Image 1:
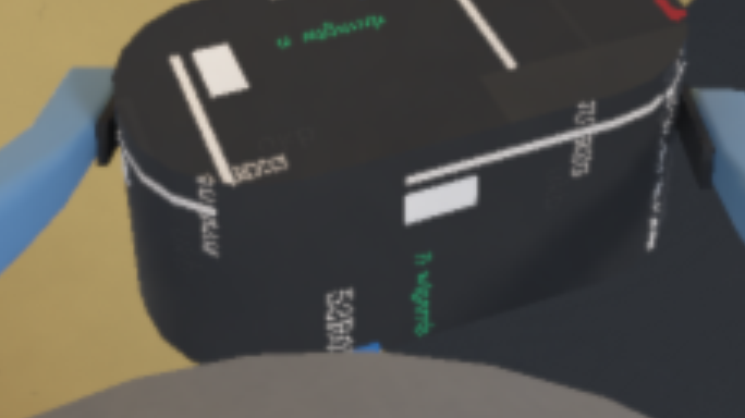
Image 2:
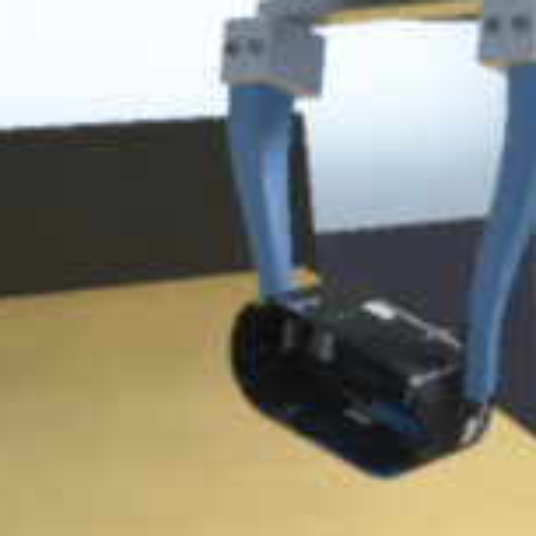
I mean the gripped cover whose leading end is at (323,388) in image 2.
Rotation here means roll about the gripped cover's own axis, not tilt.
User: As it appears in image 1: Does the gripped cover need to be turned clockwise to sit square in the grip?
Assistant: Yes
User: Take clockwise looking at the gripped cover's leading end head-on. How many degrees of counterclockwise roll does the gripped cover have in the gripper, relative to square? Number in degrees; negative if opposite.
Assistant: -24
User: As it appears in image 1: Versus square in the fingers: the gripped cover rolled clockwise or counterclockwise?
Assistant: Counterclockwise
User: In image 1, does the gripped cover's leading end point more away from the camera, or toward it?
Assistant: Away
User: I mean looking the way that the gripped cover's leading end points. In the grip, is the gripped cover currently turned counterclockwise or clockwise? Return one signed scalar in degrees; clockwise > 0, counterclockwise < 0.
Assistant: -24
